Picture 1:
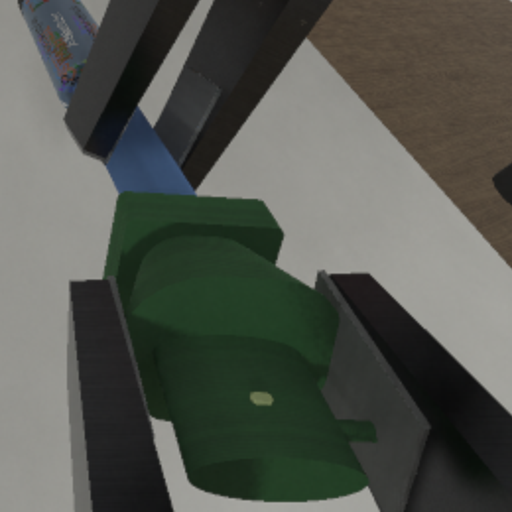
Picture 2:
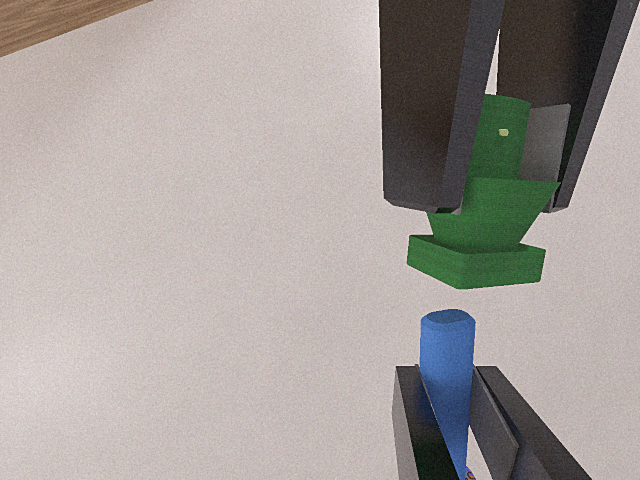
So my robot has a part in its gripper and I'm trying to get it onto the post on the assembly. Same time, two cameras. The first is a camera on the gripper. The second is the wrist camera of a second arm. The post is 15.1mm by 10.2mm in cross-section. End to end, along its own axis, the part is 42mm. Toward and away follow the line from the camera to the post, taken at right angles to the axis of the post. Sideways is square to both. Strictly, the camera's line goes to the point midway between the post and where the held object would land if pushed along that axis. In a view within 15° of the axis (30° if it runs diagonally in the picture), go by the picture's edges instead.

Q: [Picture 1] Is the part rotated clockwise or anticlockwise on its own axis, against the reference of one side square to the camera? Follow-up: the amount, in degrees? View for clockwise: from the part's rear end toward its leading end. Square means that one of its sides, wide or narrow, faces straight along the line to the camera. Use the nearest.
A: 29° clockwise
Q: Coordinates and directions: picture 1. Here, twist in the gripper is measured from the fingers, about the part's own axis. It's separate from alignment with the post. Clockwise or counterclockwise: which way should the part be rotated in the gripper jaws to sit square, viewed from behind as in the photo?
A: Counterclockwise
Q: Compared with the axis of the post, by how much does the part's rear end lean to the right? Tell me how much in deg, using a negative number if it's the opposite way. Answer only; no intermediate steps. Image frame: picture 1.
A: -5
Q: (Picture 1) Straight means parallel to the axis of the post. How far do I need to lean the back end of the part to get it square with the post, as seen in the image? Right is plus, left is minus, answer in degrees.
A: 5°
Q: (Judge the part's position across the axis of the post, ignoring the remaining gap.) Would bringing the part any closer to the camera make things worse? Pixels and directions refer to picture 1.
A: Yes
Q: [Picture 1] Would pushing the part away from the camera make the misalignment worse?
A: No
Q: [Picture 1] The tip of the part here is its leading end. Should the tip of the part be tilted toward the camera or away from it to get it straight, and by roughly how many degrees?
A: Toward the camera, 3°
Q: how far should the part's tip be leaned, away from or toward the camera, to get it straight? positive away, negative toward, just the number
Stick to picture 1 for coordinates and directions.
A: -3°
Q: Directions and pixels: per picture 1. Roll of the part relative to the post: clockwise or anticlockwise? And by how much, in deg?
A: 6° anticlockwise
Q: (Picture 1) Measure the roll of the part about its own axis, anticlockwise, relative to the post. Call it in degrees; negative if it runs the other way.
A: +6
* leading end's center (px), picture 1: (181, 244)
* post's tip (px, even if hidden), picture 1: (168, 215)
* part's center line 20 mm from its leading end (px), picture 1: (218, 333)
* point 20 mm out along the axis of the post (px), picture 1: (210, 288)
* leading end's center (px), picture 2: (469, 272)
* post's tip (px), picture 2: (448, 315)
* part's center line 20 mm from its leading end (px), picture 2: (480, 194)
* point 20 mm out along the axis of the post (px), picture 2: (451, 244)
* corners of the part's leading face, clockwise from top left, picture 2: (404, 263), (477, 259), (543, 282), (458, 290)
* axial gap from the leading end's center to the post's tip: 13 mm
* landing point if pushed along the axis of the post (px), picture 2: (466, 319)
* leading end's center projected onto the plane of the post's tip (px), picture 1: (156, 199)
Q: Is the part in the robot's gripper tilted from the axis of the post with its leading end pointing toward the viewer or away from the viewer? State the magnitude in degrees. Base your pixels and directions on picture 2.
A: 4° toward
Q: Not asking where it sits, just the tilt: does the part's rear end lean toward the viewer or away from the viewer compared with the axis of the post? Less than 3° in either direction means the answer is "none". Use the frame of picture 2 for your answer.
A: away
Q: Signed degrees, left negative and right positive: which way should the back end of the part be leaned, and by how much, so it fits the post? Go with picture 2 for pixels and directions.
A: -4°
